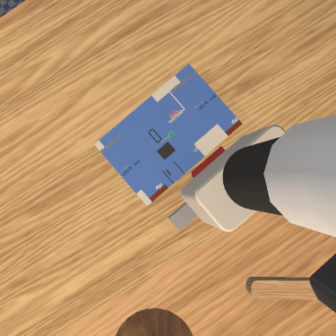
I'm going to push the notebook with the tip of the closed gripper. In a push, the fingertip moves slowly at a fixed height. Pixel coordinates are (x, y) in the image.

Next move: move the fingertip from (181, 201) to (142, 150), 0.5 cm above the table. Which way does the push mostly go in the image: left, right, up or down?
up

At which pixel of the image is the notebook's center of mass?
(167, 134)

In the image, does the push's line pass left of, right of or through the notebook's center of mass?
Left of it

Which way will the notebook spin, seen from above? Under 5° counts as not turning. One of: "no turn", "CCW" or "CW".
CW
